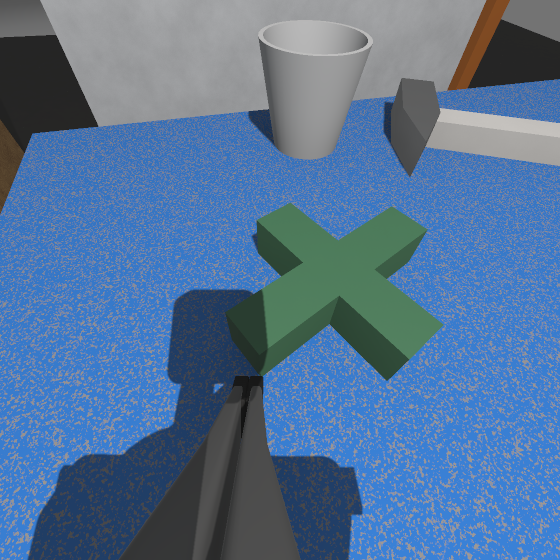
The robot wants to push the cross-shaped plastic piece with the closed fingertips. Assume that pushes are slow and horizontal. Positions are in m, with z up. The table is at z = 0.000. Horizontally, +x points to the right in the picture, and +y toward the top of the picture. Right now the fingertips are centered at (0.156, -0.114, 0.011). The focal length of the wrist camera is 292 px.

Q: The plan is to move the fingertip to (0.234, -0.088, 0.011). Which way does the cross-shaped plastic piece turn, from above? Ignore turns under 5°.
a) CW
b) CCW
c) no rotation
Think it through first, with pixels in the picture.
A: The push goes from (249, 393) to (409, 341).
In the picture, it goes mostly right.
The center of mass is at (333, 282).
The push's line passes below the center of mass.
Pushing right, below the center of mass, turns it counterclockwise.
Answer: b

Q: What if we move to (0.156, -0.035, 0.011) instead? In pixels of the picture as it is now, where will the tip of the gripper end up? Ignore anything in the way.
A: (257, 257)

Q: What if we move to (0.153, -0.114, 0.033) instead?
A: (239, 377)

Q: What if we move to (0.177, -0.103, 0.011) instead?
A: (296, 368)

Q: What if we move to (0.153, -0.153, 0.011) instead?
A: (232, 506)
